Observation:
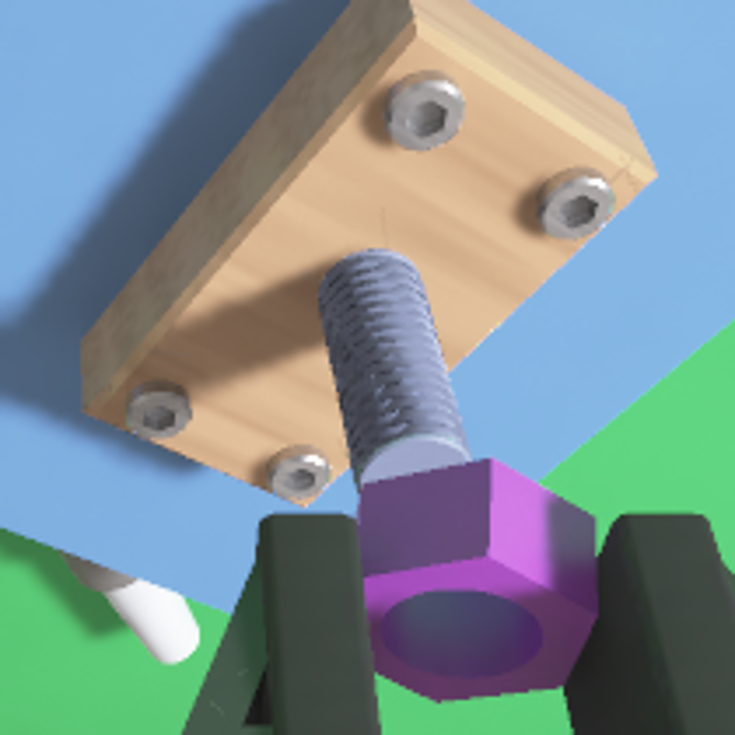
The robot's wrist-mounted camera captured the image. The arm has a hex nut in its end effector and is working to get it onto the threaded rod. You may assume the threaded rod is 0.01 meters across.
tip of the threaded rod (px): (414, 479)
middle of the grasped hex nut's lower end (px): (465, 536)
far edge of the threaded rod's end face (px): (424, 515)
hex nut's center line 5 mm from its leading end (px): (462, 593)
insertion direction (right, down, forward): [-0.05, -0.76, 0.65]
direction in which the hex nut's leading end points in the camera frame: [0.17, -0.80, 0.58]
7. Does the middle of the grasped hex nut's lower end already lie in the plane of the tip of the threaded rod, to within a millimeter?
no
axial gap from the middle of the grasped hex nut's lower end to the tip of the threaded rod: 14 mm
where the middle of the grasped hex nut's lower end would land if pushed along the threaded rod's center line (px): (430, 402)
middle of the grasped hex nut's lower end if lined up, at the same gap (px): (446, 612)
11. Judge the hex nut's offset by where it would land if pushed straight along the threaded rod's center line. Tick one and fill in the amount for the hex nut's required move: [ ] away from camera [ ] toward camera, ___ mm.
Away from camera, 8 mm
